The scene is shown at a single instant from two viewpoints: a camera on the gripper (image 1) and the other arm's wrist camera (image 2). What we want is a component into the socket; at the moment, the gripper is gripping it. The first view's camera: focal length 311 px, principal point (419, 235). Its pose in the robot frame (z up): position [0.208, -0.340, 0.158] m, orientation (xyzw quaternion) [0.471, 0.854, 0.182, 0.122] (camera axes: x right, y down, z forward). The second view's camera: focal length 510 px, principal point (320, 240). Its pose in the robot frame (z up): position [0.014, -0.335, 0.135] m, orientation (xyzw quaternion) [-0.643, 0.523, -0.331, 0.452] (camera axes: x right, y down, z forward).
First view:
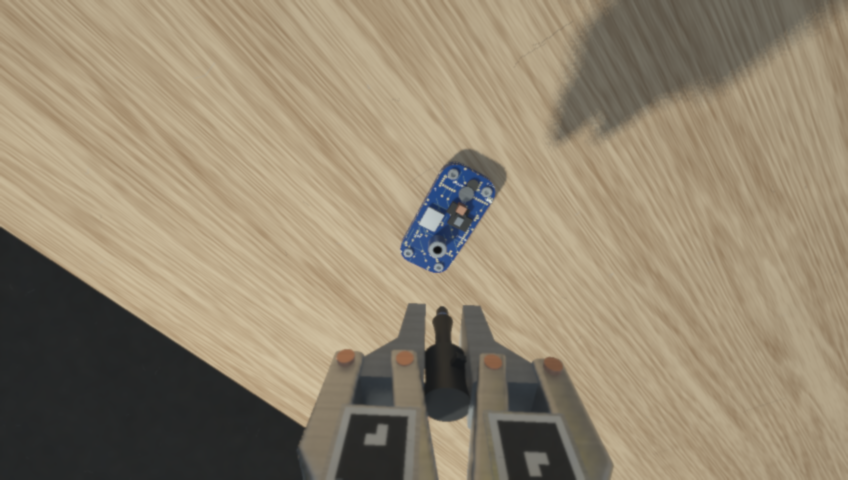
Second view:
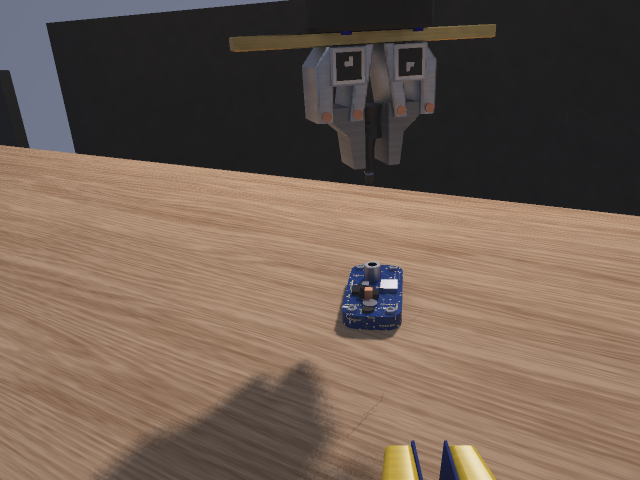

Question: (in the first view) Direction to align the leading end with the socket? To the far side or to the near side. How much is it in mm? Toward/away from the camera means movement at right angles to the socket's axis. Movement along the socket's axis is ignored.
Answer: Near side, 1 mm

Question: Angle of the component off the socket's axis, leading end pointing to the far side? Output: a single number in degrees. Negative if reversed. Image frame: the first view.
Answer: 0

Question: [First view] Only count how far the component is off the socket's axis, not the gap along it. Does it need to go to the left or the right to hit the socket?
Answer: left

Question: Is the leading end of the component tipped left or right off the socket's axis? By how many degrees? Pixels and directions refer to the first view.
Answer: 0°
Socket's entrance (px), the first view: (437, 250)
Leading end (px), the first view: (442, 308)
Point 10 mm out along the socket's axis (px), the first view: (437, 259)
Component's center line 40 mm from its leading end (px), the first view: (446, 405)
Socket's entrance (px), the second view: (372, 264)
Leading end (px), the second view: (369, 183)
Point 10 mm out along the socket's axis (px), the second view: (372, 247)
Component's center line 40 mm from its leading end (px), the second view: (368, 104)
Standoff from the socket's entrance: 46 mm
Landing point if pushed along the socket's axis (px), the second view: (370, 264)
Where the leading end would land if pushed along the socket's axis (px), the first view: (439, 251)
